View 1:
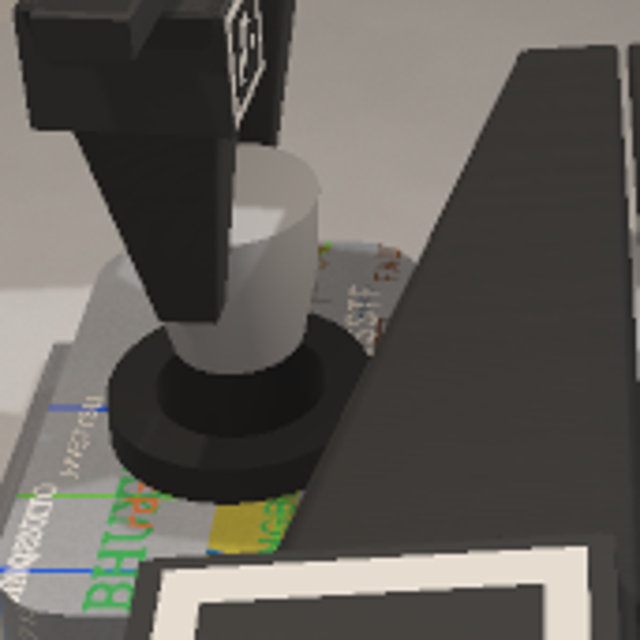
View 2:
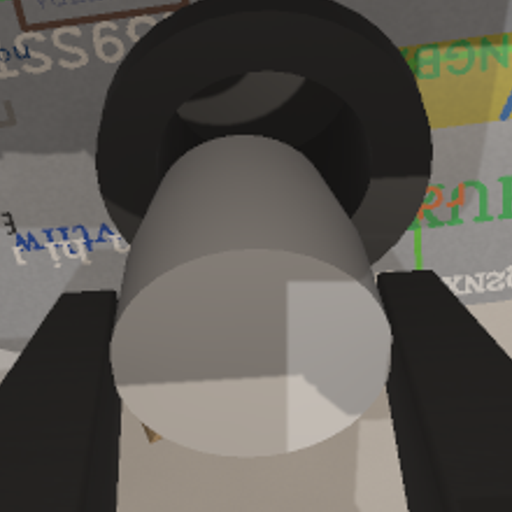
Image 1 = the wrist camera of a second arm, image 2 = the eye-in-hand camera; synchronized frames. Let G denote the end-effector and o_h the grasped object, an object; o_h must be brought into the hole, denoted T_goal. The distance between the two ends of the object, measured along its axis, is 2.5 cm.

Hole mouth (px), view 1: [241, 382]
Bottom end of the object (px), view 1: [239, 332]
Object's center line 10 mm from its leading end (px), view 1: [233, 277]
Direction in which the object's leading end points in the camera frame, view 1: [-0.02, 0.87, 0.49]
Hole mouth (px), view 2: [263, 170]
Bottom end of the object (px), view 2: [241, 209]
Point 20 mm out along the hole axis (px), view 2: [268, 275]
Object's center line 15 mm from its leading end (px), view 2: [247, 295]
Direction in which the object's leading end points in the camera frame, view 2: [-0.02, -0.63, 0.78]
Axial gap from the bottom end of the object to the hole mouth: 7.0 mm
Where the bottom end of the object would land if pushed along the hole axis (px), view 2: [241, 176]
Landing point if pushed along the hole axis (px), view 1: [241, 370]
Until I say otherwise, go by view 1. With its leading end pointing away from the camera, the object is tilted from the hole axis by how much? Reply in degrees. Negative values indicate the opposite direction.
1
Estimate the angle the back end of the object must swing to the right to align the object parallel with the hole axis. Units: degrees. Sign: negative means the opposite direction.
1
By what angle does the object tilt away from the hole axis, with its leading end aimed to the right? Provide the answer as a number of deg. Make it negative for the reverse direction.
1
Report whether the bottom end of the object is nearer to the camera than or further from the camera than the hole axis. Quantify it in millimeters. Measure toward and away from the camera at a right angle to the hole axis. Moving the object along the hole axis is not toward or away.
Further, 2.7 mm
